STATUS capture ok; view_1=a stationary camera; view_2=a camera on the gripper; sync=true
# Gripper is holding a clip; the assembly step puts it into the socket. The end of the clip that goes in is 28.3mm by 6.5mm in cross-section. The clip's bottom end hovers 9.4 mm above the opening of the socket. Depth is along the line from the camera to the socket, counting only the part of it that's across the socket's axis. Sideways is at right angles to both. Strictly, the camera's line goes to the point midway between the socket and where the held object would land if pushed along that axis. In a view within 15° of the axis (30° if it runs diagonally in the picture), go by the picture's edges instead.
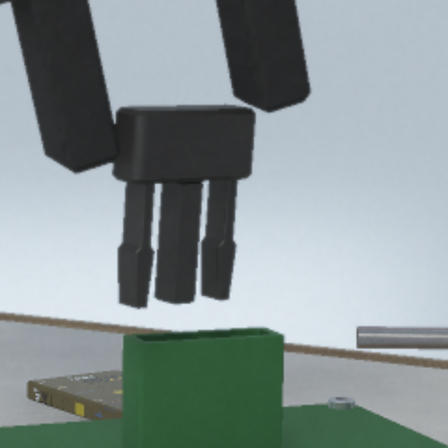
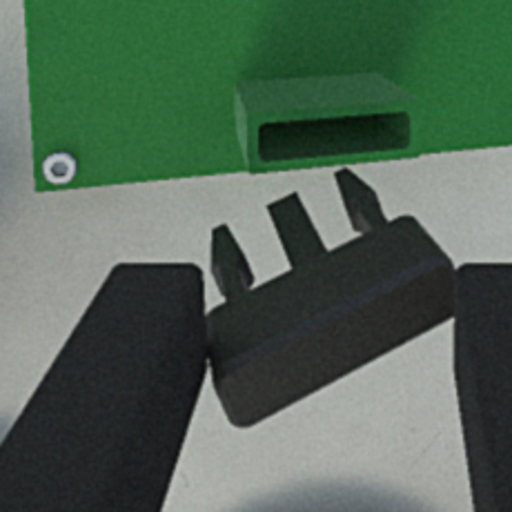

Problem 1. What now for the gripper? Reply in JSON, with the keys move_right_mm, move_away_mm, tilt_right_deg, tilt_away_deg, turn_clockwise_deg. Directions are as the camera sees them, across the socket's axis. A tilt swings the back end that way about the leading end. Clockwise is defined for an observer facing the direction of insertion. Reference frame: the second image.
{"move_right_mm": 14.4, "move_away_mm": -4.1, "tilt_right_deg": -1, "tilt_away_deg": -3, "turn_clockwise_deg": 19}
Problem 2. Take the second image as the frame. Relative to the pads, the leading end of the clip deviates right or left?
left
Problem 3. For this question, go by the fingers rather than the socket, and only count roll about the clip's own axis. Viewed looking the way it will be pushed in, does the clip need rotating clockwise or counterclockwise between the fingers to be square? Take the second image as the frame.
clockwise
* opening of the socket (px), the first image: [203, 335]
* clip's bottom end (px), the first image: [174, 301]
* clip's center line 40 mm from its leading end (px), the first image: [187, 107]
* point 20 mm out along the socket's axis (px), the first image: [205, 242]
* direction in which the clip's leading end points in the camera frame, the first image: [-0.06, 0.97, 0.23]
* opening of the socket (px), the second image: [336, 136]
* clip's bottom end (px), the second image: [287, 213]
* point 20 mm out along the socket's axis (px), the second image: [362, 168]
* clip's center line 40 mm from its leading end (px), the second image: [346, 343]
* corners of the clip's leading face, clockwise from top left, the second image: [210, 229], [347, 165], [359, 197], [224, 262]
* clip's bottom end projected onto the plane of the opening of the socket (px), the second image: [279, 194]
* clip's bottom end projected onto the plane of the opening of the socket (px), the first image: [173, 346]
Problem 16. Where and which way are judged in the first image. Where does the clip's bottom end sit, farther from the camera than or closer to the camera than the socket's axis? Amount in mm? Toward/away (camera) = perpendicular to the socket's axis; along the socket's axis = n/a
closer, 14 mm
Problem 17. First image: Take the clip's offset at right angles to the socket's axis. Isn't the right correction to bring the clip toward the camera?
No
